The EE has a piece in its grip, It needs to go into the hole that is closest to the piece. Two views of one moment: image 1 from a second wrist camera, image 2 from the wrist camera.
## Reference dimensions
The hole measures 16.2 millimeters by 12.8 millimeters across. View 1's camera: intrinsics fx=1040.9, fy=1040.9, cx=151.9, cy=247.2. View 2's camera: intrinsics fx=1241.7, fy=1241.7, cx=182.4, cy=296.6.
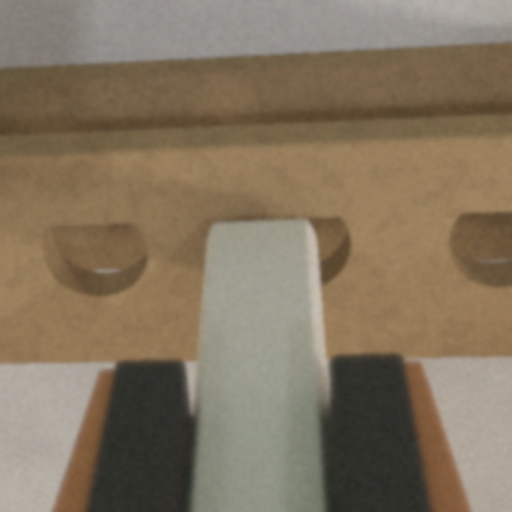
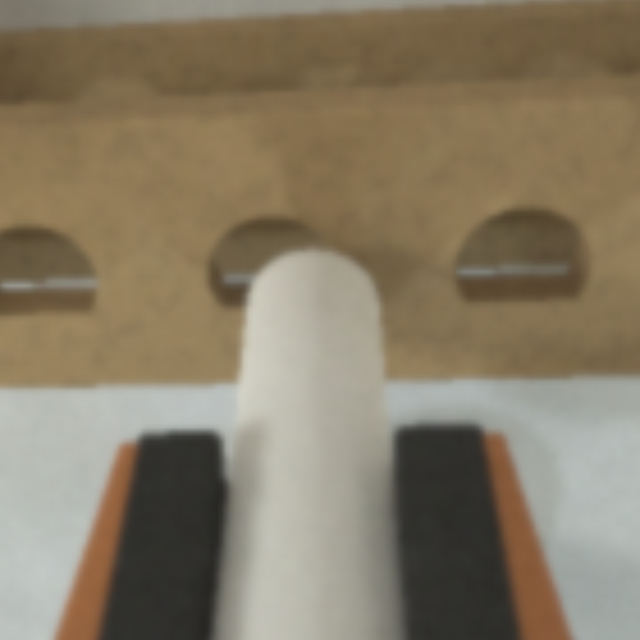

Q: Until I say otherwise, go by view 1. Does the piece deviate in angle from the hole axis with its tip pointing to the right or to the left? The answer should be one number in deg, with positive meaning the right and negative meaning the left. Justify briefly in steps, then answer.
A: Tip at [261, 244]
50 mm back along its center line: [260, 504]
If it were straight, that would be at [259, 492]
The difference has a component of 0.1 px to the right
At about 9.73 px/mm, that's 0.1 / 9.73 = 0.0 mm
Its back end leans asin(0.0 / 50) = 0° that way
Final answer: 0
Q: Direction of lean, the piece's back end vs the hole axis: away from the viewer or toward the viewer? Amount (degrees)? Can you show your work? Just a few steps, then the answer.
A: If it were straight, the piece would be seen about 31° from end-on
It's seen about 33° from end-on
Its back end leans 33 - 31 = 2° away from the viewer, so its tip points toward the viewer
Final answer: 2° away
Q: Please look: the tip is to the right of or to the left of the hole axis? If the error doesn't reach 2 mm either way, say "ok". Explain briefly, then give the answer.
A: Tip at [261, 244], hole at [295, 246]
Gap along the axis ≈ 3.4 mm
Pushed straight in, it lands at [261, 233]
Its miss has a component of 33.7 px to the left
Scale that way ≈ 6.85 px/mm
Offset = 33.7 / 6.85 = 4.9 mm
Final answer: Left
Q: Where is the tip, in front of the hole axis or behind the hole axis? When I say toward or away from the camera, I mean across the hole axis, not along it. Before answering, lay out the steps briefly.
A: View 1: tip at [261, 244], hole at [295, 246]
View 2: tip at [313, 304], hole at [272, 275]
Let g be the gap along the axis, d the offset away from view 1's camera, and s the offset to the right in view 1
s ≈ -4.9 mm
In view 1 it looks -0.4 mm out along the axis: 0.51 g + 0.86 d + 0.03 s = -0.4
In view 2 it looks 3.3 mm out along the axis: 0.5 g - 0.86 d + 0.08 s = 3.3
Solving: g = 3.4 mm, d = -2.3 mm
Final answer: In front
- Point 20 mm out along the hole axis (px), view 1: [299, 324]
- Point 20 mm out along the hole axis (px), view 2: [266, 365]
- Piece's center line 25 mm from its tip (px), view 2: [311, 421]
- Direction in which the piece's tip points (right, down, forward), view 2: [0.10, -0.48, 0.87]
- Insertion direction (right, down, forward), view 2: [0.09, -0.51, 0.85]
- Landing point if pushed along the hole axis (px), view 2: [313, 290]
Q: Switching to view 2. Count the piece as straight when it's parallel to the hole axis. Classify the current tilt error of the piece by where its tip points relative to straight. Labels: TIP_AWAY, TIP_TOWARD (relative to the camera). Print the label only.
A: TIP_AWAY
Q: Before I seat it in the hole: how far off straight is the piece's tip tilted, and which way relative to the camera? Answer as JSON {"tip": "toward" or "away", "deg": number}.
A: {"tip": "away", "deg": 2}
